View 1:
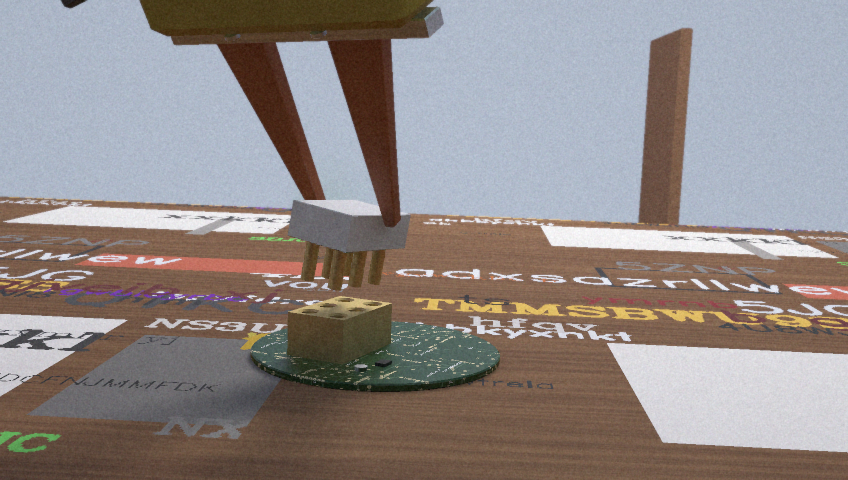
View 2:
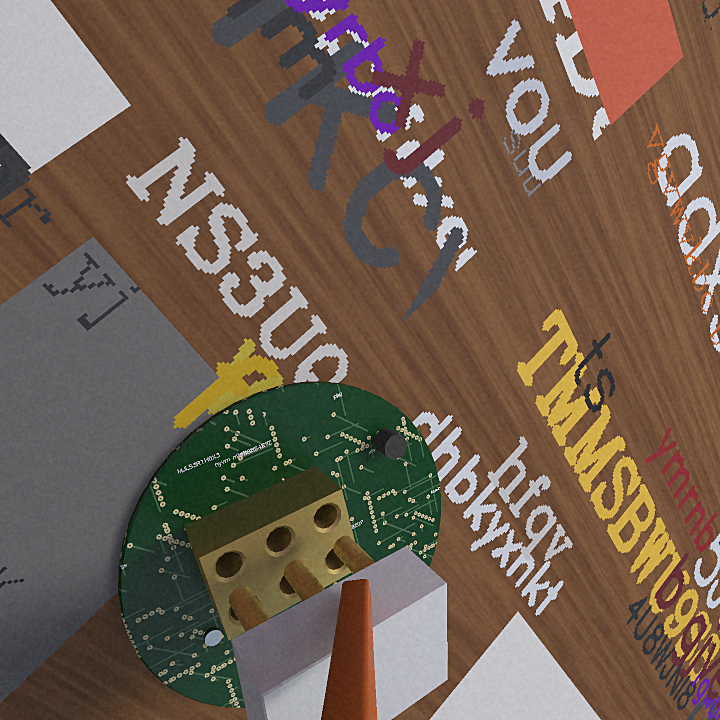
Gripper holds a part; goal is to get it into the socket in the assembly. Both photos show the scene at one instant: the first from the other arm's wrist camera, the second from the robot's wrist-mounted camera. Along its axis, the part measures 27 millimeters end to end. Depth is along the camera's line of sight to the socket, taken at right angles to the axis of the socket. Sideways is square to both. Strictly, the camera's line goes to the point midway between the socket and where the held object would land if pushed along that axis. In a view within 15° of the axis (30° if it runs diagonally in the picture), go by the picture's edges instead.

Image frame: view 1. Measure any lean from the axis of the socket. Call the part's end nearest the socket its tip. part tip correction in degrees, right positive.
8
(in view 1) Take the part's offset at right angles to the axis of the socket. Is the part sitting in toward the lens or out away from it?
in
